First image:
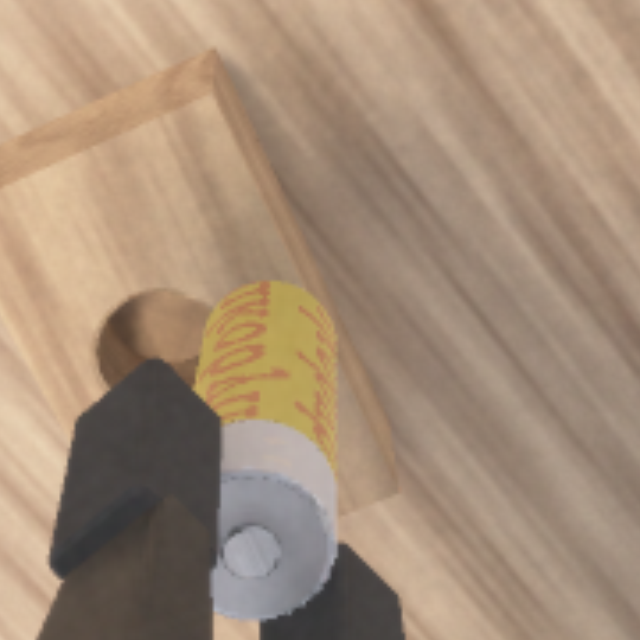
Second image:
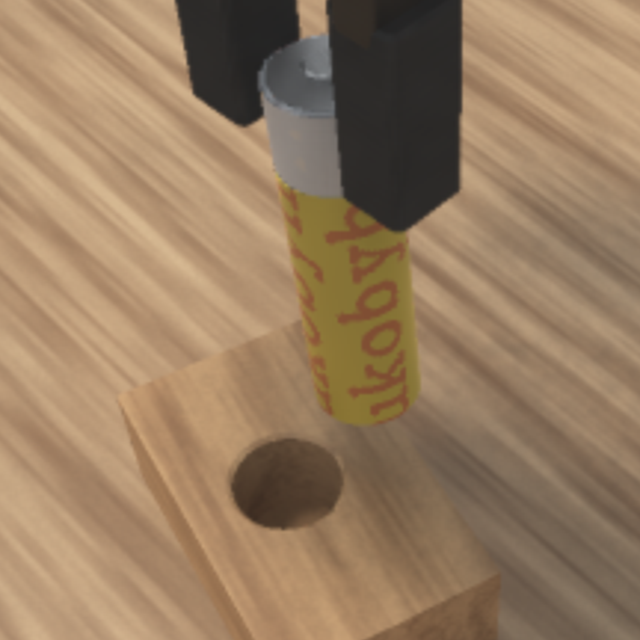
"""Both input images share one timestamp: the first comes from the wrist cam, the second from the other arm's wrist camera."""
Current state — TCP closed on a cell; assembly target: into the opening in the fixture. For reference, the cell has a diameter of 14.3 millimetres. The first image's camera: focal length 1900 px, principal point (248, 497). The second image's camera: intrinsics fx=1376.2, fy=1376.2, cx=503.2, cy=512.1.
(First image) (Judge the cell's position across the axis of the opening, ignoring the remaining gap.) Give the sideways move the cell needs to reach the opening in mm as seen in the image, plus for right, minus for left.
-12 mm
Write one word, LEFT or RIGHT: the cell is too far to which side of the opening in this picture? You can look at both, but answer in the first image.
RIGHT
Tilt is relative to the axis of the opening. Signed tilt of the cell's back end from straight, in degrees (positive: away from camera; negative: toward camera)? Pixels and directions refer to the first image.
-3°
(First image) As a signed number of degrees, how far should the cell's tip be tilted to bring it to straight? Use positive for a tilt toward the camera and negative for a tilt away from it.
+3°
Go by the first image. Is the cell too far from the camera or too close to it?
Too close to the camera, by 7 mm.
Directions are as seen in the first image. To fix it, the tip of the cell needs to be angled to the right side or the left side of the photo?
It needs to be angled to the left side.
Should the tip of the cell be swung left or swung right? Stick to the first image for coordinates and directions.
It should be swung left.
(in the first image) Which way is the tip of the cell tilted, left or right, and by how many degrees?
Right, 2 degrees
